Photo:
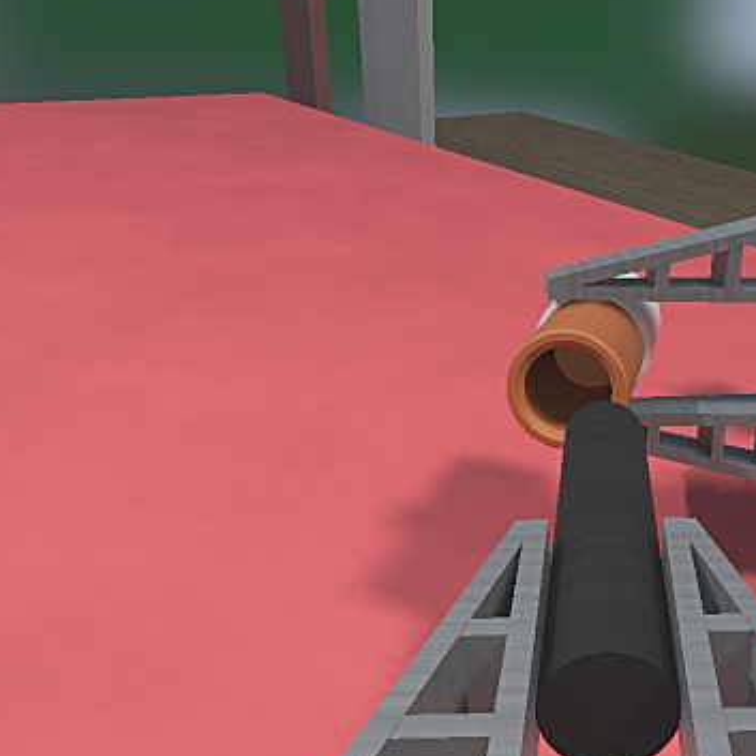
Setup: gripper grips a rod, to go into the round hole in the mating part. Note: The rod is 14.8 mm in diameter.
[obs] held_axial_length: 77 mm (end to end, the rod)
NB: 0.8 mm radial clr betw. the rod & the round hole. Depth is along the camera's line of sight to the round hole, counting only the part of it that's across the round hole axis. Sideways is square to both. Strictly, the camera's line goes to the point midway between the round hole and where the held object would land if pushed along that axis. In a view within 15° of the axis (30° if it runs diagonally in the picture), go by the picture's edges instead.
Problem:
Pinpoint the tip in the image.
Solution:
[604, 439]

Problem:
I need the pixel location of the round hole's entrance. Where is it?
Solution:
[566, 392]

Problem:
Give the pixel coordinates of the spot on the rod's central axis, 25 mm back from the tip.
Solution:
[605, 496]

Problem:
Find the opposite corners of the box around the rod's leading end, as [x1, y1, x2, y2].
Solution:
[564, 401, 644, 475]

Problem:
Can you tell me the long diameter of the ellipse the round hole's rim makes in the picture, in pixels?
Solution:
90 px

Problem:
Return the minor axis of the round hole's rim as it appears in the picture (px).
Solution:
84 px

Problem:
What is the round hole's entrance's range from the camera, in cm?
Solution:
15.4 cm

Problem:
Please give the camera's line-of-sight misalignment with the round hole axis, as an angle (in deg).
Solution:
19 degrees

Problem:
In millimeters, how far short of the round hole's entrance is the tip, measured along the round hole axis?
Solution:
1.1 mm

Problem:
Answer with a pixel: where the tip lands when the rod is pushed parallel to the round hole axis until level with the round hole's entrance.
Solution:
[605, 437]

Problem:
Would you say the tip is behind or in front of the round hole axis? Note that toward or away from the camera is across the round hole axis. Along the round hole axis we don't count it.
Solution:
behind

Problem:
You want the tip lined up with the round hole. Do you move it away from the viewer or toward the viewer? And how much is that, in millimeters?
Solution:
toward, 4.6 mm

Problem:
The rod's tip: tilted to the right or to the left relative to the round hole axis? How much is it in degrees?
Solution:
left, 7 degrees

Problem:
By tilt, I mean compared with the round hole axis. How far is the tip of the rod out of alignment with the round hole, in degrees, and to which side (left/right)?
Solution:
7 degrees, left
